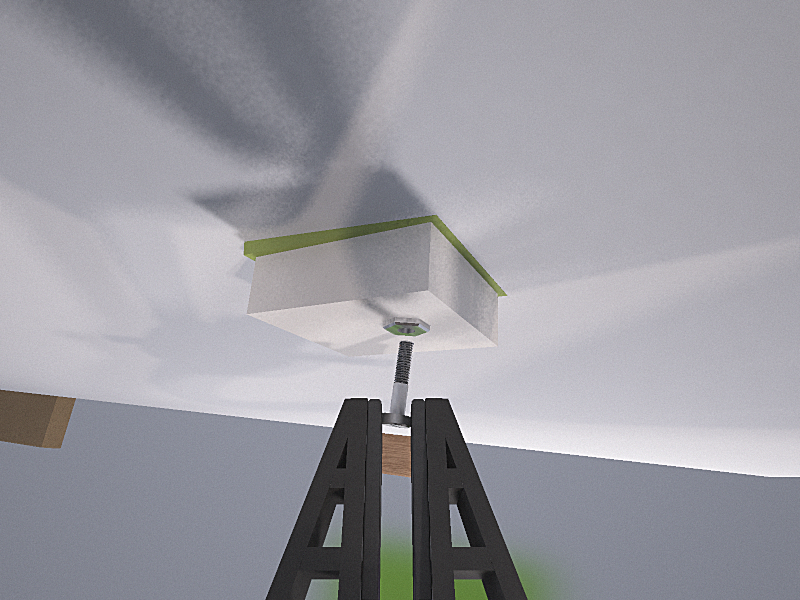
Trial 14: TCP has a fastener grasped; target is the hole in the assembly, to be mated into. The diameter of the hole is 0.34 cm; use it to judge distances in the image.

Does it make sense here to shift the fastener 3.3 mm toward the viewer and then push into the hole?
Not yet. Swing the fastener's back end 4° to the right, pivoting on its tip. Then make that move, and push it straight in.
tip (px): x=406, y=342
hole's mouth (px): x=406, y=330
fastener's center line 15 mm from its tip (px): x=396, y=419
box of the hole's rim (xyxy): [397, 328, 414, 333]
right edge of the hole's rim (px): x=414, y=331
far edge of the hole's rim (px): x=405, y=333
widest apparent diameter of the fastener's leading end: 15 px
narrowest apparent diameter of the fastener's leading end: 4 px
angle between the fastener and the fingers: 17°
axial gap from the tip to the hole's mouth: 1.4 mm
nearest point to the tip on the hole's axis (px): x=405, y=337
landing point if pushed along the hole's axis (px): x=407, y=335
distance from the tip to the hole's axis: 3.3 mm
